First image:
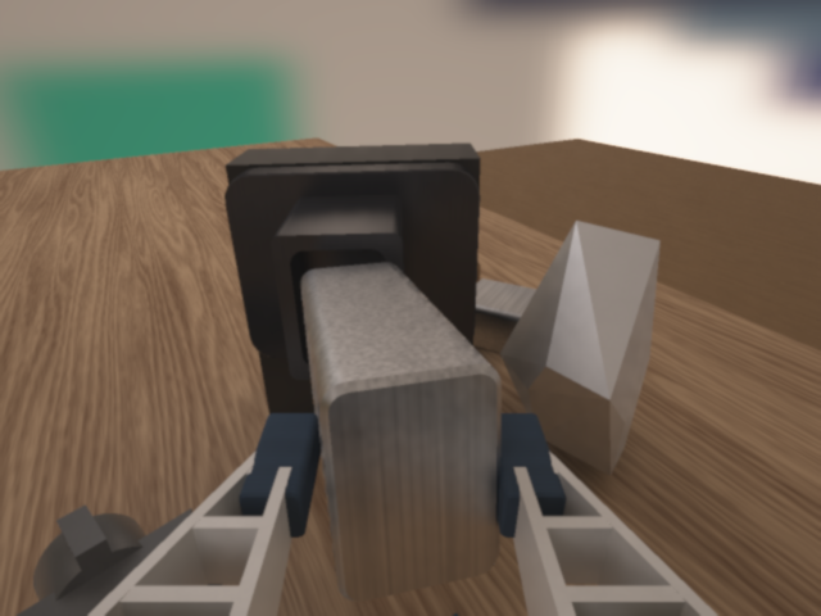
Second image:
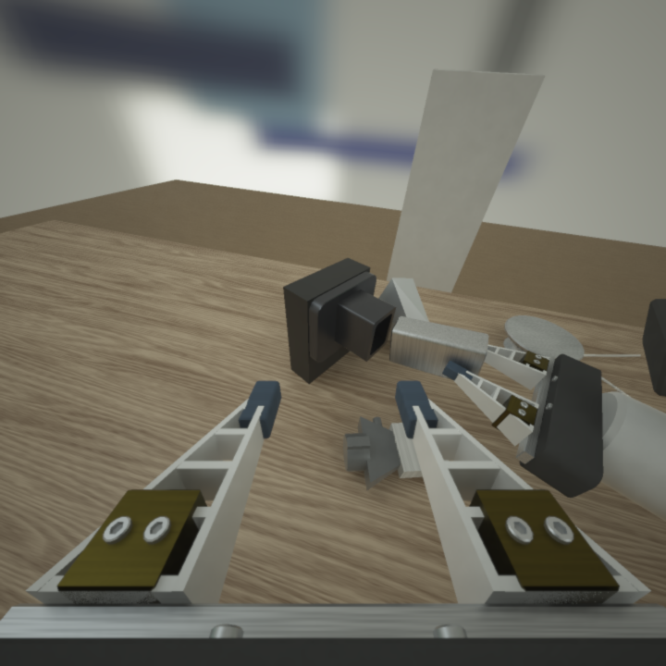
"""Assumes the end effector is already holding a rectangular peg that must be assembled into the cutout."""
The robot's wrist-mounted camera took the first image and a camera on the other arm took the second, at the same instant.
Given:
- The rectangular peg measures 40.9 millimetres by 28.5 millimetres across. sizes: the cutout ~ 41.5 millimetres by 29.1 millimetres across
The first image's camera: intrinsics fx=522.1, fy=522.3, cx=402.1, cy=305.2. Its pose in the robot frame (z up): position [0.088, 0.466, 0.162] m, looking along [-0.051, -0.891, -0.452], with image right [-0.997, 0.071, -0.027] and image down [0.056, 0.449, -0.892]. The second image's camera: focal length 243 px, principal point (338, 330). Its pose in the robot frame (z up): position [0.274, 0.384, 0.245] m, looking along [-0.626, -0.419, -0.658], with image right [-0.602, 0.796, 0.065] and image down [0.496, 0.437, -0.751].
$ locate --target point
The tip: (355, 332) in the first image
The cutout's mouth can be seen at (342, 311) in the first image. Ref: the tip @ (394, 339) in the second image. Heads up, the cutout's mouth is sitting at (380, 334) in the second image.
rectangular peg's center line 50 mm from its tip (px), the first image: (387, 414)
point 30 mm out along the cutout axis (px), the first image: (330, 363)
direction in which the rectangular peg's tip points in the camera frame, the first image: [-0.22, -0.29, 0.93]
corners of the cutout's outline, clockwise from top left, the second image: (376, 325), (393, 312), (384, 342), (369, 356)
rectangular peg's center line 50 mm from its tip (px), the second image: (448, 352)
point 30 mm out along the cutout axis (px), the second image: (407, 350)
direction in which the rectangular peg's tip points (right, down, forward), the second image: [-0.88, -0.23, 0.42]
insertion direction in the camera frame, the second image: [-0.75, -0.47, 0.46]
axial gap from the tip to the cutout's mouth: 13 mm
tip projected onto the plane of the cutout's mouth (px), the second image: (383, 332)
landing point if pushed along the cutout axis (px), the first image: (358, 312)
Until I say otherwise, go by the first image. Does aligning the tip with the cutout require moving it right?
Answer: no
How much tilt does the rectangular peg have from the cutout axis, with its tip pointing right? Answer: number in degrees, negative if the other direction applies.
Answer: -10
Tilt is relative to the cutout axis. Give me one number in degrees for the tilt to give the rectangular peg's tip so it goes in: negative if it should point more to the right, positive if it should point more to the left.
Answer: -10°
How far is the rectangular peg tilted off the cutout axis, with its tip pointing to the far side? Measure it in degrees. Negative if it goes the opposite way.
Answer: 12
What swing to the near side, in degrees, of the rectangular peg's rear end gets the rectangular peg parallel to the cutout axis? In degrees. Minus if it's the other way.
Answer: -12
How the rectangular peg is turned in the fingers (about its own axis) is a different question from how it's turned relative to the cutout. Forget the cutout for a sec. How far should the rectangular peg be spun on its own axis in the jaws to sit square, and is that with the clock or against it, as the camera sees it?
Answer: 3 degrees with the clock
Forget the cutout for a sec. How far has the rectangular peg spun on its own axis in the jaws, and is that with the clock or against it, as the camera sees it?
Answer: 3 degrees against the clock
